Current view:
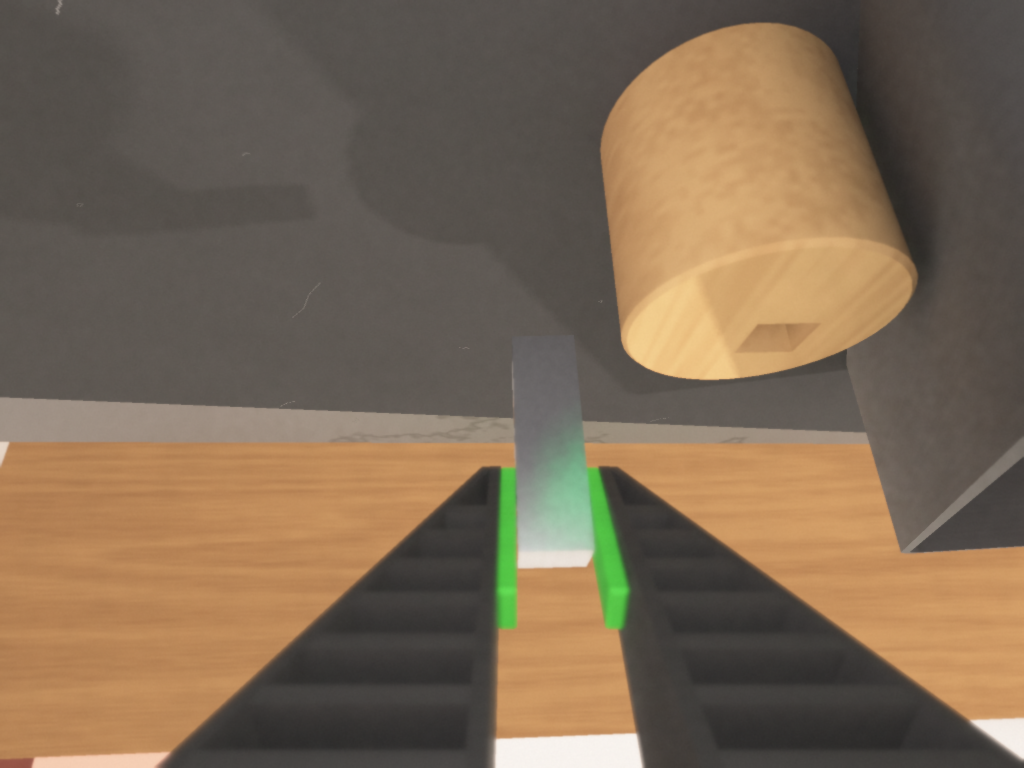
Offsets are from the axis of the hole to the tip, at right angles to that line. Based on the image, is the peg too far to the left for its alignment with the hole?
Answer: Yes
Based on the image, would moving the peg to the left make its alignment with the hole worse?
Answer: Yes
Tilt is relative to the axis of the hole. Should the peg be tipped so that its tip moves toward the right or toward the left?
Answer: Its tip should move toward the right.
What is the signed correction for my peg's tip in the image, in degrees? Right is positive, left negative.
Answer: 2°
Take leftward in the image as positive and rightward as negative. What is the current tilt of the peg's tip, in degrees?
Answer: 2°
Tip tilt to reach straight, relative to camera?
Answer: 6° toward the camera.
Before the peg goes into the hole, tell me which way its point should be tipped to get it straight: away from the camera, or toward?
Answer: Toward
